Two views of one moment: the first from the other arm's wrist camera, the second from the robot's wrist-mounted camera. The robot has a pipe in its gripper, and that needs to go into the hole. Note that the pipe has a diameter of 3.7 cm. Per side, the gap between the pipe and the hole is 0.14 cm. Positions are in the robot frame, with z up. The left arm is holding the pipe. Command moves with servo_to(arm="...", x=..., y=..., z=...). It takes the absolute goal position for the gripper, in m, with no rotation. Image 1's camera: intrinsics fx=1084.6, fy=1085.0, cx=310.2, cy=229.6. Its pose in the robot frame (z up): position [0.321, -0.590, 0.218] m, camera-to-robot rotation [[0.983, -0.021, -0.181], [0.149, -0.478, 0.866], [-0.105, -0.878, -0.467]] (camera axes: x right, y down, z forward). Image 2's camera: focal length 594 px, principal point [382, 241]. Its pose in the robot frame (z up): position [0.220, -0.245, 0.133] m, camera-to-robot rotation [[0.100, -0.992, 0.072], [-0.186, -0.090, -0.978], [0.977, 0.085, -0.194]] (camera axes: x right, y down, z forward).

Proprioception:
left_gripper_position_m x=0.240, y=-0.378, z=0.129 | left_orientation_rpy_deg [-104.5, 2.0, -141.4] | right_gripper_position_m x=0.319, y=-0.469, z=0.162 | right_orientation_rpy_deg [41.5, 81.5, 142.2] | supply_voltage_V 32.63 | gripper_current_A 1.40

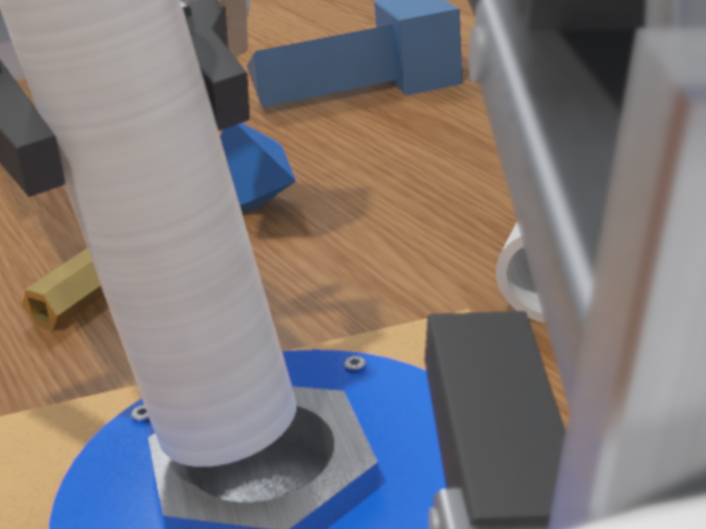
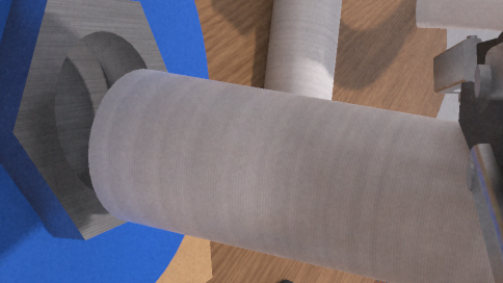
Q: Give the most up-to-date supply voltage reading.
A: 32.63 V
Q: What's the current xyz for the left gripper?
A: x=0.240, y=-0.378, z=0.129
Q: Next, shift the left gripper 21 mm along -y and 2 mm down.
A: servo_to(arm="left", x=0.240, y=-0.399, z=0.127)
